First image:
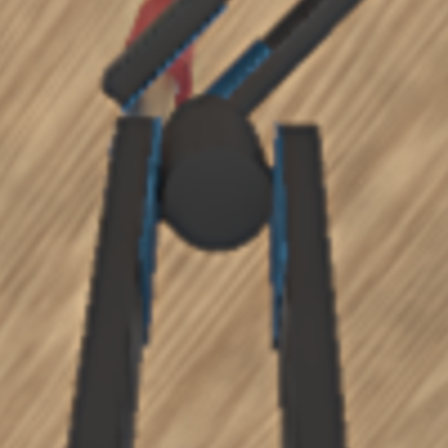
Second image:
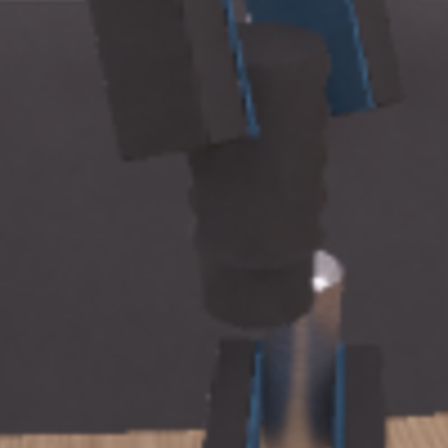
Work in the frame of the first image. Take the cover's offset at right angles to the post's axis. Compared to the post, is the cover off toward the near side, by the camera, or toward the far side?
Toward the near side, 5.6 mm.
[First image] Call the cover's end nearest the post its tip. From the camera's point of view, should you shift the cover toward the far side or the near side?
The far side
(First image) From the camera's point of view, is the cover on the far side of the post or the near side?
The near side
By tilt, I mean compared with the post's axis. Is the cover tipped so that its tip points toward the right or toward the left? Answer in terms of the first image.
Its tip points toward the left.
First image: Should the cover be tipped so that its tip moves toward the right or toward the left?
Its tip should move toward the right.
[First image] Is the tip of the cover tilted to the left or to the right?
The tip is tilted to the left.
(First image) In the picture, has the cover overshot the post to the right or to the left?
It has overshot to the right.
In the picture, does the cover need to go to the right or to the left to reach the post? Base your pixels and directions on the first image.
It needs to go to the left.
